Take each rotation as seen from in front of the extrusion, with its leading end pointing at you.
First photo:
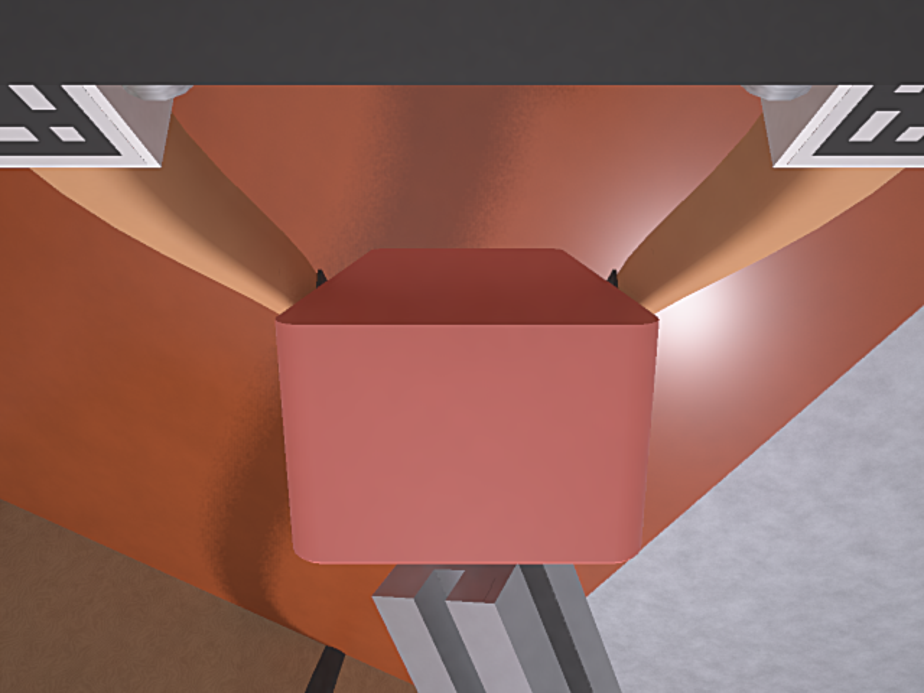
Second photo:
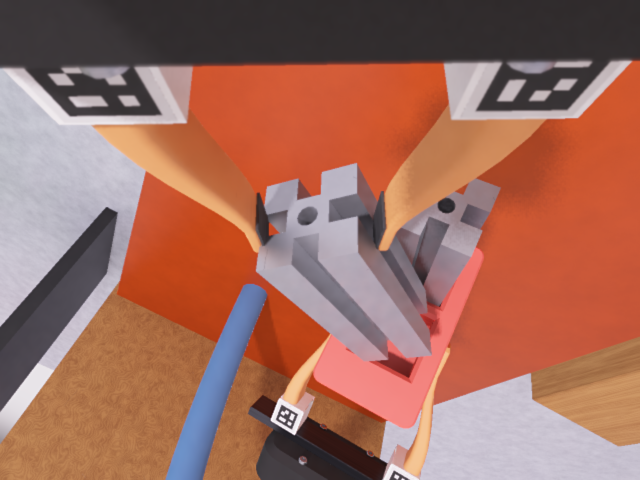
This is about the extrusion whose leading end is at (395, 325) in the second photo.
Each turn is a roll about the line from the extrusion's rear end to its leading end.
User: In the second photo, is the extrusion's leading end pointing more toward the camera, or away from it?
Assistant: away
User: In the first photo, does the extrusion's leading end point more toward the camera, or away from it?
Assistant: toward
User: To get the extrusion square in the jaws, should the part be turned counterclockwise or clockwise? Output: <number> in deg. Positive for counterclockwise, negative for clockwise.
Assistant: -3.0
